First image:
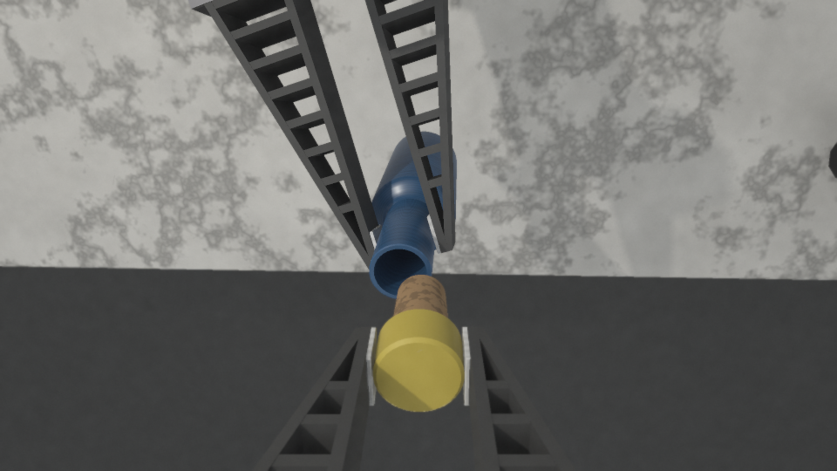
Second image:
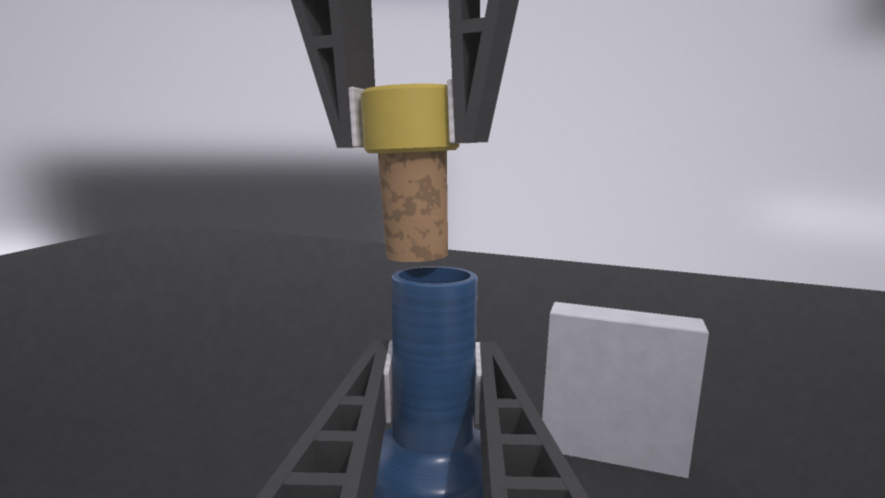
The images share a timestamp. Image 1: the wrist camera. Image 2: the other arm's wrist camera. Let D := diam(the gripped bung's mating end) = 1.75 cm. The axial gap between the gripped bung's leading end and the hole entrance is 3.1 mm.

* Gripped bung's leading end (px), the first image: [421, 296]
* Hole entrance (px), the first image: [400, 272]
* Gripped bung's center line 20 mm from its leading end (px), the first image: [420, 329]
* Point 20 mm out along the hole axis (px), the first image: [393, 304]
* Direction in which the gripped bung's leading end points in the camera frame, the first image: [0.02, -0.40, 0.92]
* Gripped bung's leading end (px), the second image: [417, 255]
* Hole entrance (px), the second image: [434, 274]
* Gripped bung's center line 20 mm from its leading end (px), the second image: [413, 180]
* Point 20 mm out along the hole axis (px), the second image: [435, 195]
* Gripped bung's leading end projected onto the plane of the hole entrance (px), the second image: [417, 267]
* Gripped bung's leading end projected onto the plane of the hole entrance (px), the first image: [422, 291]
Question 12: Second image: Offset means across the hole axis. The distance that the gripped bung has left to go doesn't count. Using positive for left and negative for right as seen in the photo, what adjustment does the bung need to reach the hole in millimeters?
-4.5 mm
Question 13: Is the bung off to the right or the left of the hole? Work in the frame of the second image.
It's off to the left.
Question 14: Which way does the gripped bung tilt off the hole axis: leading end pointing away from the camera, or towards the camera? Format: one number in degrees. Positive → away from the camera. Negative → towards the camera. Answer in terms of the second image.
0
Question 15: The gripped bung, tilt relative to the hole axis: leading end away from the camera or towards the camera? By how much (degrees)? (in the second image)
0 degrees
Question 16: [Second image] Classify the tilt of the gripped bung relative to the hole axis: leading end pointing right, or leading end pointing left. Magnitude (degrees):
3 degrees right
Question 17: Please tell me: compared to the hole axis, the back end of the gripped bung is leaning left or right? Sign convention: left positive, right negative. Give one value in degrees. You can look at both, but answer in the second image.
3
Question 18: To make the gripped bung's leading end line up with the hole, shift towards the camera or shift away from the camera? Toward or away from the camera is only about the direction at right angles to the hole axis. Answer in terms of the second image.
Towards
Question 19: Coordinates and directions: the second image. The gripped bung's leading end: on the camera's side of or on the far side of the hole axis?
Far side
